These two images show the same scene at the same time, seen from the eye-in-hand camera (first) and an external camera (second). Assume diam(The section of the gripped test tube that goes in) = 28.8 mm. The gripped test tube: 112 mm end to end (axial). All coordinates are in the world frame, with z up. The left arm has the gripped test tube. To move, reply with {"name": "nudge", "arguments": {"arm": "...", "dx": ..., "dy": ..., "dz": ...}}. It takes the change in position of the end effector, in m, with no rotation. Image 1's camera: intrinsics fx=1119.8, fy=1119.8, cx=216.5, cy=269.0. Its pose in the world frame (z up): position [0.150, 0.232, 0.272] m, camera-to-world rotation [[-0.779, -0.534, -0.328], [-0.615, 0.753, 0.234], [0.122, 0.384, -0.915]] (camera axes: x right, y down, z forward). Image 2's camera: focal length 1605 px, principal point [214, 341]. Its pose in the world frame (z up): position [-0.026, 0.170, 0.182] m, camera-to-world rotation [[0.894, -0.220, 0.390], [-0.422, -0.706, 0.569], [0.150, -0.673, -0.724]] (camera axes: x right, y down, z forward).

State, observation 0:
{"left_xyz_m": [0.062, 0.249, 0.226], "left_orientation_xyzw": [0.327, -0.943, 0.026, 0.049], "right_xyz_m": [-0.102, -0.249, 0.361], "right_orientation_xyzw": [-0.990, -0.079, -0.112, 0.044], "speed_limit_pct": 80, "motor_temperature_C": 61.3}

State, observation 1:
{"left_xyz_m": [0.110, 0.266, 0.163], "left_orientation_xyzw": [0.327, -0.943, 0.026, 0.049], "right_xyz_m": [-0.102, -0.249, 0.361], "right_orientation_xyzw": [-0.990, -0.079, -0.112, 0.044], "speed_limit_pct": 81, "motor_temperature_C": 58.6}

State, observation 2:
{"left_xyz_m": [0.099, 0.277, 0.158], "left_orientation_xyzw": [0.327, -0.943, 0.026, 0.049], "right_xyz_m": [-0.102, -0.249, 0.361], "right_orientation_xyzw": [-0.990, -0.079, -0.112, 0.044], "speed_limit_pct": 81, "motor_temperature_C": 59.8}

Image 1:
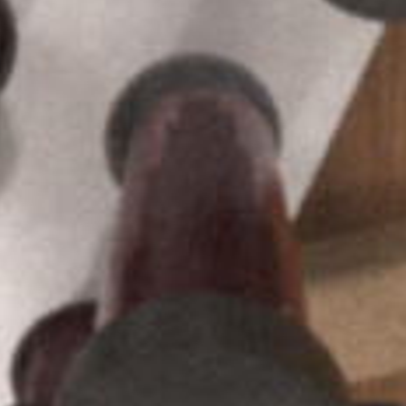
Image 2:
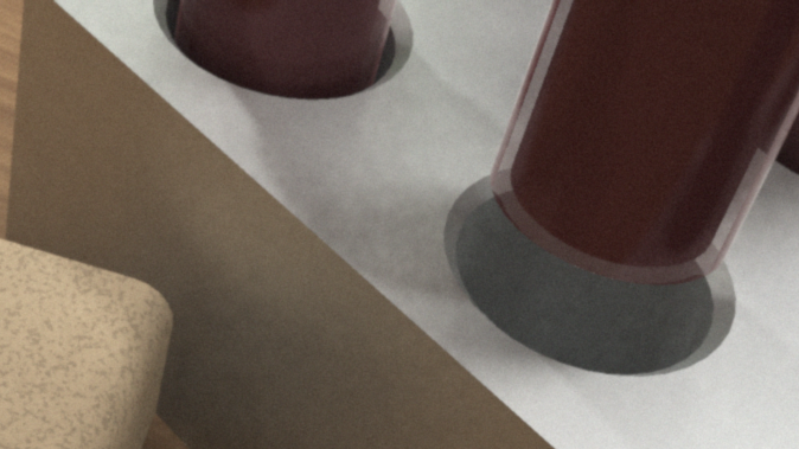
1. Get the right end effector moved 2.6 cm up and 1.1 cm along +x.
{"name": "nudge", "arguments": {"arm": "right", "dx": 0.011, "dy": 0.000, "dz": 0.026}}
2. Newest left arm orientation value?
[0.327, -0.943, 0.026, 0.049]
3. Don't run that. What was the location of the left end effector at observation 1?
[0.110, 0.266, 0.163]
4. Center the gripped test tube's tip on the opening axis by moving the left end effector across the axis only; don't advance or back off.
{"name": "nudge", "arguments": {"arm": "left", "dx": 0.001, "dy": 0.000, "dz": 0.000}}
